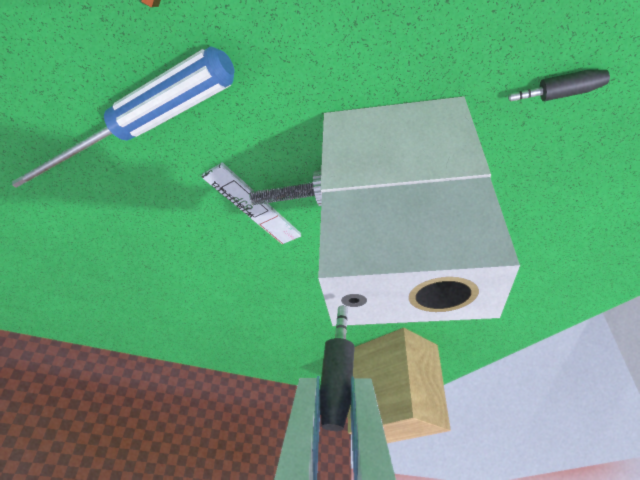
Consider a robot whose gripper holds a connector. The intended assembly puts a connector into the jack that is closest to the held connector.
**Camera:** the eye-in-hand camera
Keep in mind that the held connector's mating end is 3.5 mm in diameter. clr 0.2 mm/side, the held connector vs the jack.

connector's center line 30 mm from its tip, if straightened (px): (343, 398)
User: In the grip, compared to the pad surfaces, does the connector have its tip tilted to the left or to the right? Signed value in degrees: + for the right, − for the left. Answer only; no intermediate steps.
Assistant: 5
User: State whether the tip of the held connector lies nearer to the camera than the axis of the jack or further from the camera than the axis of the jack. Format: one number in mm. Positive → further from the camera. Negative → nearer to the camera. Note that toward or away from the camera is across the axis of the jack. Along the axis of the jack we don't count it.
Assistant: -5
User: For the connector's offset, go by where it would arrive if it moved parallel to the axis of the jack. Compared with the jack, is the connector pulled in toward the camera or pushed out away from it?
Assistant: Pulled in
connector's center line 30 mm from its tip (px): (335, 396)
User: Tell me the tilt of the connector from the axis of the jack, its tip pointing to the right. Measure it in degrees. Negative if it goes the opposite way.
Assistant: 4
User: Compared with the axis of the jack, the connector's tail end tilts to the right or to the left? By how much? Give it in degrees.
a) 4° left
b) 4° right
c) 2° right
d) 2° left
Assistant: a
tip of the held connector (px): (343, 307)
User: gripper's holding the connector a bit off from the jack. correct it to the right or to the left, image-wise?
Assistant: to the right
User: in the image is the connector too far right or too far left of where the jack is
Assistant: too far left
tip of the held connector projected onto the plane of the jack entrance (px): (343, 292)
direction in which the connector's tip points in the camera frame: [0.10, -0.75, 0.66]
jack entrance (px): (354, 300)
